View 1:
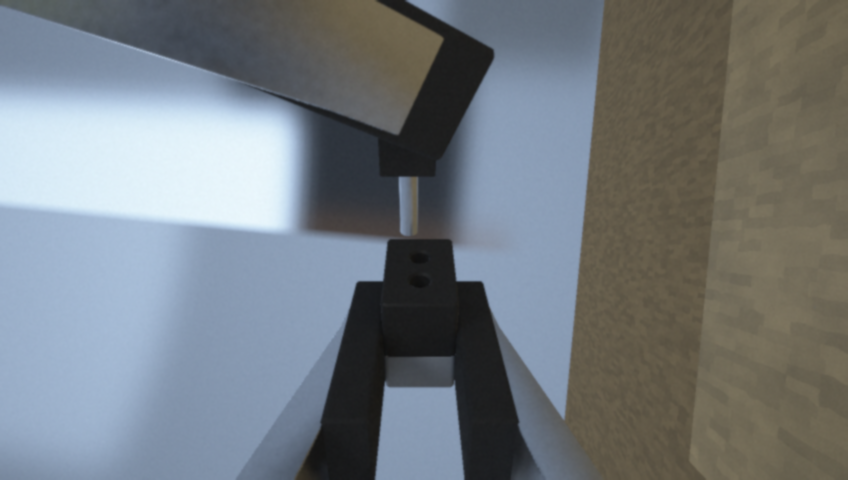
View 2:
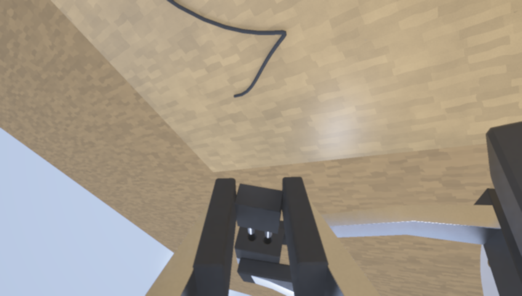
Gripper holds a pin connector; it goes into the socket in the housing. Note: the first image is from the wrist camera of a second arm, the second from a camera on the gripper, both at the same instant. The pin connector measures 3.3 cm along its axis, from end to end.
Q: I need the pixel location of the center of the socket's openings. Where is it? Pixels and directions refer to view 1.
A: (419, 267)

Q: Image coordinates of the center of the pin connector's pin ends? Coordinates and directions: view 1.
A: (409, 220)

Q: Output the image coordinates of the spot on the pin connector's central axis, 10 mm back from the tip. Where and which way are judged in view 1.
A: (409, 173)

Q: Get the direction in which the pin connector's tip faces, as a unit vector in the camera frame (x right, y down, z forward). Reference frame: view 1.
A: [0.00, 0.84, 0.54]

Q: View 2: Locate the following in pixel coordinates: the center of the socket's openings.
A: (259, 238)

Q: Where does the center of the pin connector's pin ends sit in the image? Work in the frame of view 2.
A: (259, 232)

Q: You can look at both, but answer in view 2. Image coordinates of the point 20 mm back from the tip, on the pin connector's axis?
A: (259, 212)

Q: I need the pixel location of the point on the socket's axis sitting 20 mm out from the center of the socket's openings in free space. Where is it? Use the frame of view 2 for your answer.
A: (259, 220)

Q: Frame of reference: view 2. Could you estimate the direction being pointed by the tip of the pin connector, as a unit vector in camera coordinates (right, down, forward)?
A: [0.01, 0.64, 0.77]

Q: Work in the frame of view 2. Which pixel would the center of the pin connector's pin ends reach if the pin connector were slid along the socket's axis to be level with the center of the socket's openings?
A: (260, 242)

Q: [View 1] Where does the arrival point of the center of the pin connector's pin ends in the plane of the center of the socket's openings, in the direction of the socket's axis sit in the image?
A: (410, 269)

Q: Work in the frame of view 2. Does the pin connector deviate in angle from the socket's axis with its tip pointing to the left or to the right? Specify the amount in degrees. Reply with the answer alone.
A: 0.0 degrees

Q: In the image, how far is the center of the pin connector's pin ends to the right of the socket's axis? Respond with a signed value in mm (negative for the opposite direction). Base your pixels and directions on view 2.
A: 0.1

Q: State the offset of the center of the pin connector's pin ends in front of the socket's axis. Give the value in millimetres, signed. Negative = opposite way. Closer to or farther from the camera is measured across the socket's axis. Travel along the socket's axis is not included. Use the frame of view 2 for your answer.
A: 2.0

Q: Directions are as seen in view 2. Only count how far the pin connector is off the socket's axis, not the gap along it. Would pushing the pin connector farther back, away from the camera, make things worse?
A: No

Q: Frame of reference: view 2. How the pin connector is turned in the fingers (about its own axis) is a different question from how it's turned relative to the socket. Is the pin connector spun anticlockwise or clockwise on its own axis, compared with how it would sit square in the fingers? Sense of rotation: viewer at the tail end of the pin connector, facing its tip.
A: Clockwise
